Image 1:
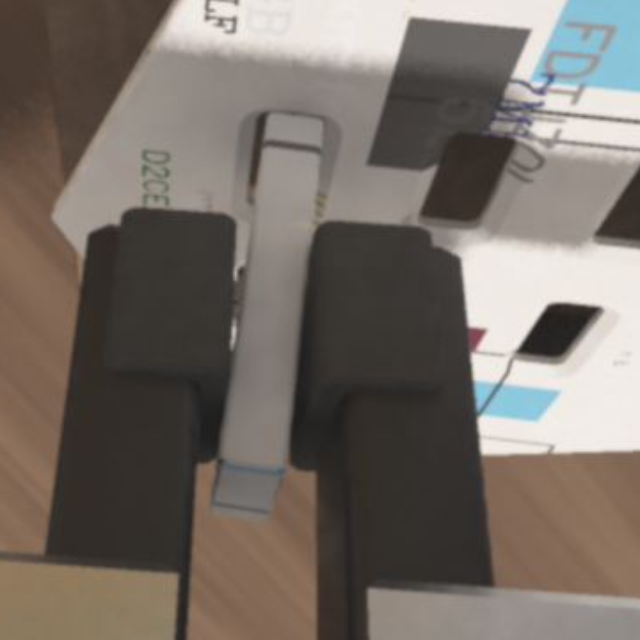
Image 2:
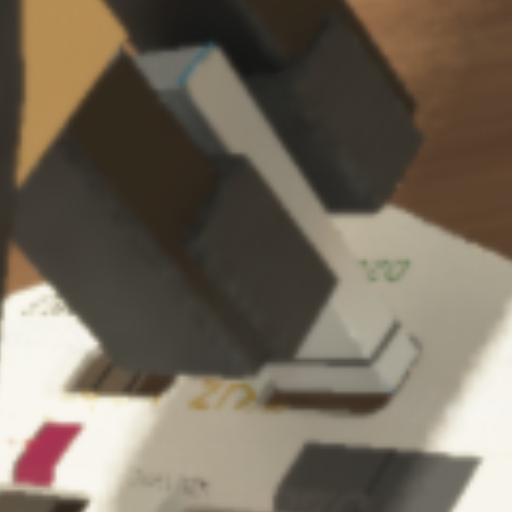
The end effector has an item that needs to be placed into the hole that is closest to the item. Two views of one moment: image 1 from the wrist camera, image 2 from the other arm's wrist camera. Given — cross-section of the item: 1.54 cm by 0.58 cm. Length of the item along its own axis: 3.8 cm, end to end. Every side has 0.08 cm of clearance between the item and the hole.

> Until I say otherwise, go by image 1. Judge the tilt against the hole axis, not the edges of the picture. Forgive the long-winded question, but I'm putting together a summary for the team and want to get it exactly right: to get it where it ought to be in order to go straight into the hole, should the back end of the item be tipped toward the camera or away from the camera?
Toward

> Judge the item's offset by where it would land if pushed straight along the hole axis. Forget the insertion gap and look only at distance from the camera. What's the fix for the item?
Move it away from the camera.

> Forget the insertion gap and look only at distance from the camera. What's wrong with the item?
Too close to the camera.

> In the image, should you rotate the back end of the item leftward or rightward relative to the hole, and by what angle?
Rightward, 2°

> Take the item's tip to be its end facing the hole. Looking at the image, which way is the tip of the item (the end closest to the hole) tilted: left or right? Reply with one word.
right

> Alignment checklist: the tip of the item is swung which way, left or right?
right
